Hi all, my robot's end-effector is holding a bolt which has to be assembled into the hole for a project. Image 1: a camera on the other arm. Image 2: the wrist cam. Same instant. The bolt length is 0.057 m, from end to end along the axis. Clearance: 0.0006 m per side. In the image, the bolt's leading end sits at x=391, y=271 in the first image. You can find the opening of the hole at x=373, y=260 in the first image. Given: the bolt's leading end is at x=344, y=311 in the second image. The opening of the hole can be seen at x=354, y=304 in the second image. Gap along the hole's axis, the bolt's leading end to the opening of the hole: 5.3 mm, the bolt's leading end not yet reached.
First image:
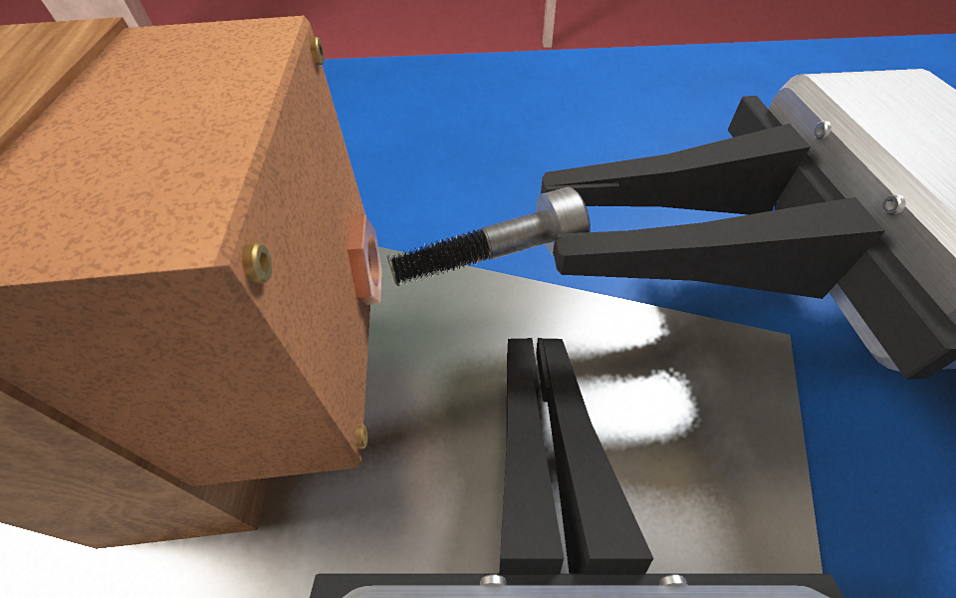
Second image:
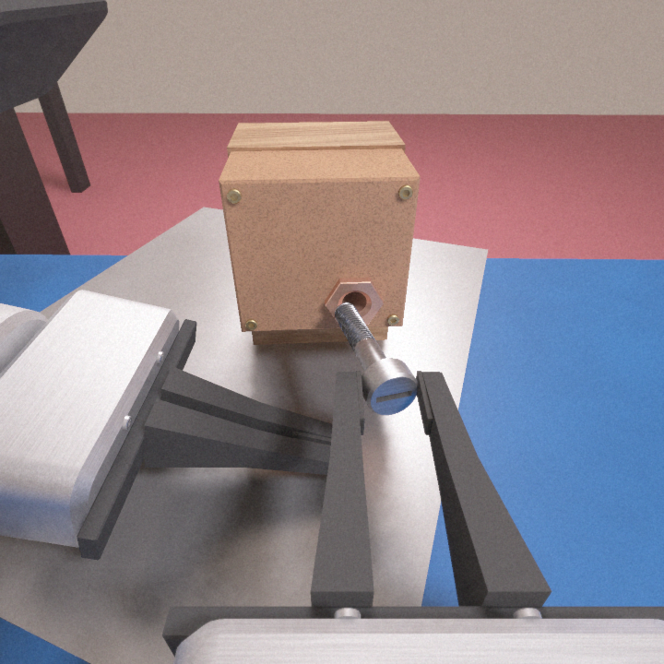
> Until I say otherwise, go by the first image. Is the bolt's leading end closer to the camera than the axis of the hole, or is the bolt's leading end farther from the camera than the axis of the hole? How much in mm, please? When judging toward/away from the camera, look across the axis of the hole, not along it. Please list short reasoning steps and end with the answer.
The first image: leading end at x=391, y=271, hole at x=373, y=260
The second image: leading end at x=344, y=311, hole at x=354, y=304
Let g be the gap along the axis, d the offset away from the first image's camera, and s the offset downward in the first image
s ≈ 3.6 mm
In the first image it looks 4.6 mm out along the axis: 0.98 g + 0.18 d = 4.6
In the second image it looks 2.2 mm out along the axis: 0.56 g + 0.69 d + 0.46 s = 2.2
Solving: g = 5.3 mm, d = -3.6 mm
Answer: closer, 3.6 mm
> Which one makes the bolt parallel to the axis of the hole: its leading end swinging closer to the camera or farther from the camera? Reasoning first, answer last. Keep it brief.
If it were straight, the bolt would be seen about 82° from end-on
It's seen about 88° from end-on
Its tail end leans 88 - 82 = 6° farther from the camera, so its leading end points closer to the camera
Answer: farther
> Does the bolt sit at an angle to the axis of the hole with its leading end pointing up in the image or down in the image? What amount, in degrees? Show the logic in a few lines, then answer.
Leading end at x=391, y=271
50 mm back along its center line: x=554, y=224
If it were straight, that would be at x=565, y=254
The difference has a component of 32.2 px up in the image
At about 3.44 px/mm, that's 32.2 / 3.44 = 9.4 mm
Its tail end leans asin(9.4 / 50) = 11° that way, so its leading end points down in the image
Answer: down, 11 degrees
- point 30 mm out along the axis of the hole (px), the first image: x=476, y=250
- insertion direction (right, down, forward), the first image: [-0.99, 0.10, -0.04]
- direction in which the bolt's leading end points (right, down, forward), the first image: [-0.95, 0.29, -0.14]
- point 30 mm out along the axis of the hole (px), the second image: x=362, y=346
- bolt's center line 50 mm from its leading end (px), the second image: x=386, y=383
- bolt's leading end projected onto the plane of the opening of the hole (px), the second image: x=343, y=305
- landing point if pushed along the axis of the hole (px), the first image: x=372, y=273
